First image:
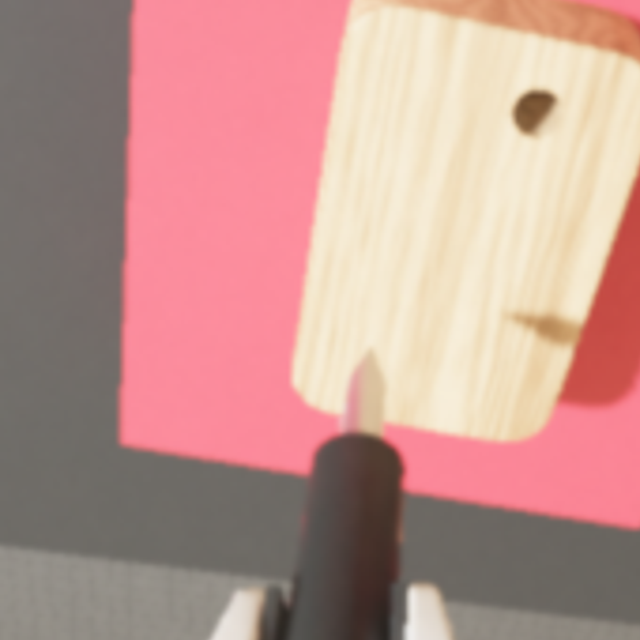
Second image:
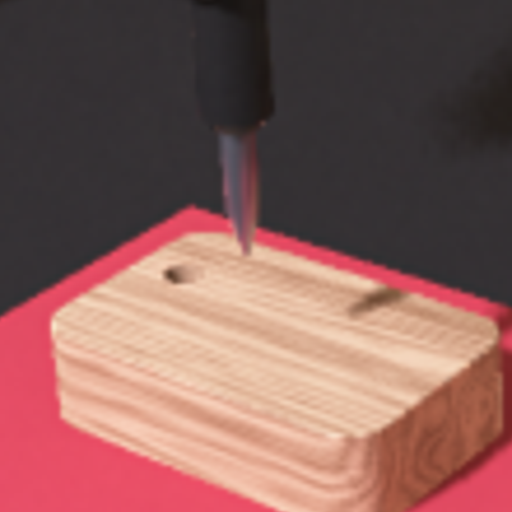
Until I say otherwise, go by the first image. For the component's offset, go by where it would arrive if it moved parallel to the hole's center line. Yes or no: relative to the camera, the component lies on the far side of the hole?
Yes

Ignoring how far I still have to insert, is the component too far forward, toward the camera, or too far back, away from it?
It's too far back.

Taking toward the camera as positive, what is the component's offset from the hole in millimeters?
-25.0 mm

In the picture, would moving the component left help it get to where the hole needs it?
No

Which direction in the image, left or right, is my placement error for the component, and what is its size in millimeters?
Left, 22.0 mm
